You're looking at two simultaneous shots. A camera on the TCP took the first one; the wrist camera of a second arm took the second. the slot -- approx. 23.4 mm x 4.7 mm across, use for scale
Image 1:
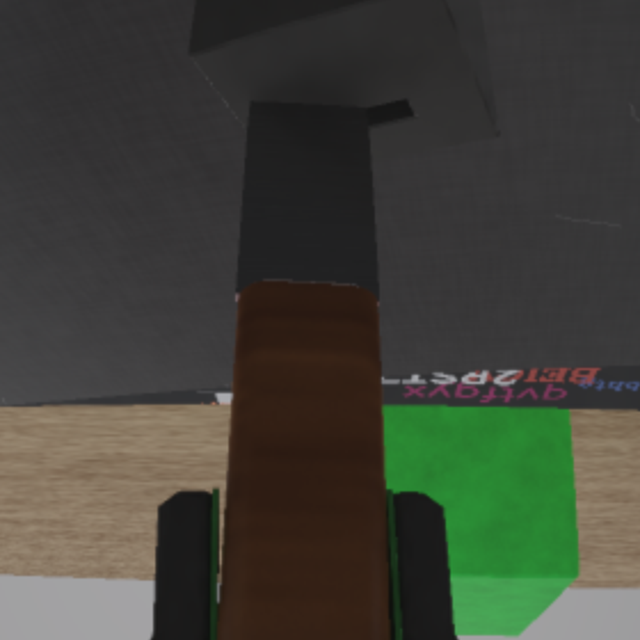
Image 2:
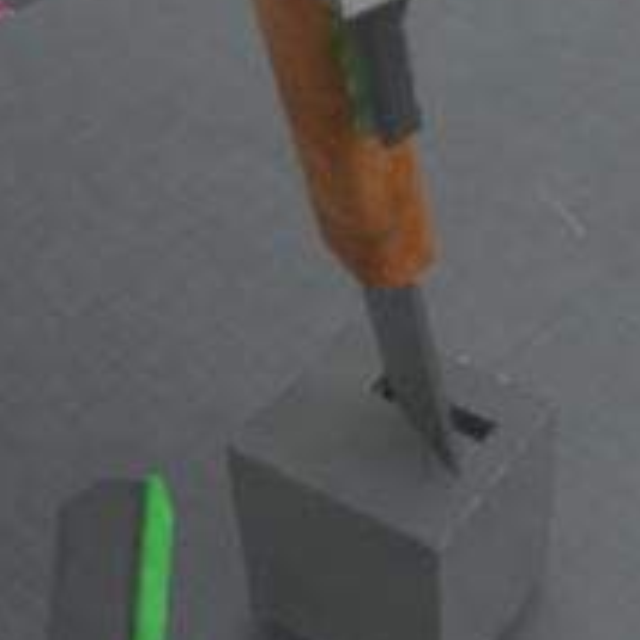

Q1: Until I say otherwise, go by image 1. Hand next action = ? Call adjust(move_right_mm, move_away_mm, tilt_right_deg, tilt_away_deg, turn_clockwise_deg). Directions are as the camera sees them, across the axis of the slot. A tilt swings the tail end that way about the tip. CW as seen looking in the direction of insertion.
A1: adjust(7.1, 5.2, -1, 9, -27)

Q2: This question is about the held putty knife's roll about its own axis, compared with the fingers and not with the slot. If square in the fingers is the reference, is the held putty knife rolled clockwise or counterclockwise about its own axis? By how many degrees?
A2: 0.1° clockwise
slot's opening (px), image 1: (348, 123)
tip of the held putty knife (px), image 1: (308, 105)
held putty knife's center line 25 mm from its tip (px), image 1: (308, 202)
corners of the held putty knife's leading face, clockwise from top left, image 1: (250, 101), (366, 107), (365, 111), (250, 104)
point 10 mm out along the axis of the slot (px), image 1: (348, 165)
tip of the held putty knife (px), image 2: (429, 441)
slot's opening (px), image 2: (430, 406)
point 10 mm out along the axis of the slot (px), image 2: (429, 364)
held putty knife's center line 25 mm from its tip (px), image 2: (403, 342)
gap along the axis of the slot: 0.6 mm
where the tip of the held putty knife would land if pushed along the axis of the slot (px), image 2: (429, 443)
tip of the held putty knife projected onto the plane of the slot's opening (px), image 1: (308, 103)

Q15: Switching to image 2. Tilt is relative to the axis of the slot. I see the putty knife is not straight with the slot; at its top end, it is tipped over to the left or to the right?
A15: It is tipped to the left.

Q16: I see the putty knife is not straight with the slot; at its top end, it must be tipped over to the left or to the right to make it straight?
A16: It must be tipped to the right.
